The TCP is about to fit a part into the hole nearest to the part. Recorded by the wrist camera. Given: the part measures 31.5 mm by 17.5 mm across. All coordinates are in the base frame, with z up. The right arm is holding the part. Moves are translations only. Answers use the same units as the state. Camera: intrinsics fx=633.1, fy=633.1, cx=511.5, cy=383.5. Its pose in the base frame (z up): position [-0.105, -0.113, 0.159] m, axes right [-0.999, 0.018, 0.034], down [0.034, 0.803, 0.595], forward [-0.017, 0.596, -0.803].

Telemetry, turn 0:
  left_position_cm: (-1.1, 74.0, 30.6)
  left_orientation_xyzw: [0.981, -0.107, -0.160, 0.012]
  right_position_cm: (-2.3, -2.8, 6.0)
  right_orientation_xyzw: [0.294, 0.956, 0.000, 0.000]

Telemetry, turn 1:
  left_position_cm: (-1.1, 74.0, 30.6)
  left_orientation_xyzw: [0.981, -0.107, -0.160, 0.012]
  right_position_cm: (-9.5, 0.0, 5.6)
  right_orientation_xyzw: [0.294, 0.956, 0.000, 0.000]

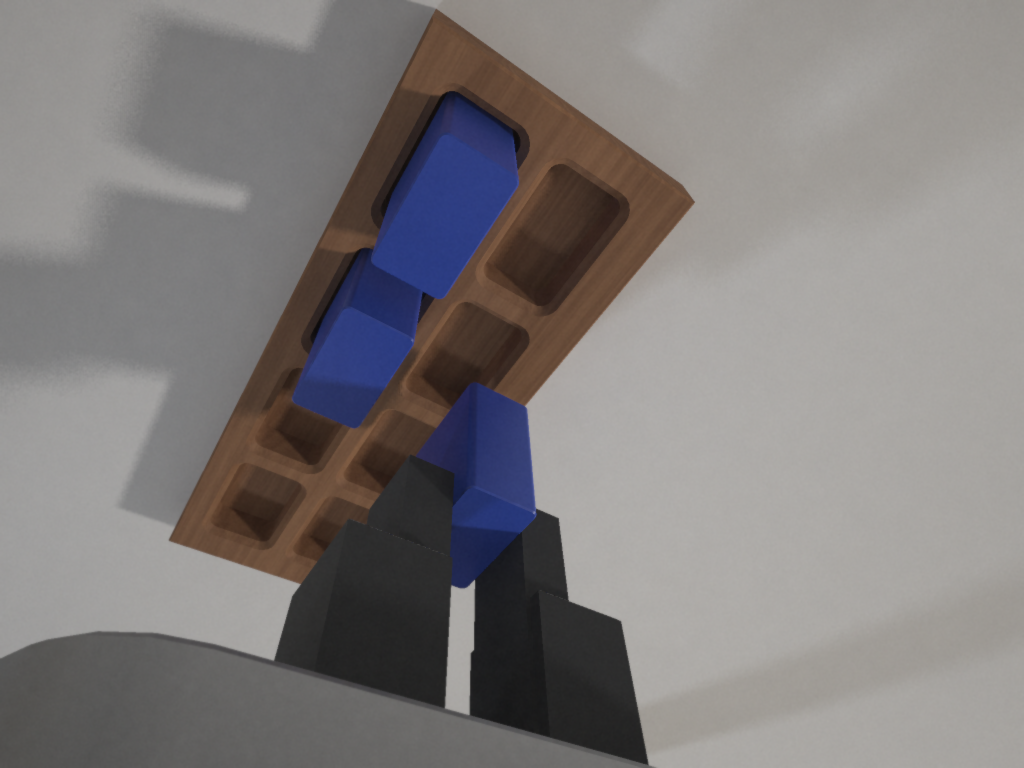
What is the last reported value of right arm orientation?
[0.294, 0.956, 0.000, 0.000]

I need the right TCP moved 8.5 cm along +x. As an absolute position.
(-1.0, 0.0, 5.6)

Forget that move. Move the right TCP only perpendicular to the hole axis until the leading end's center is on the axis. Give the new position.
(-9.3, -1.1, 5.6)

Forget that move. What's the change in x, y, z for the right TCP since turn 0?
(-7.2, 2.8, -0.4)
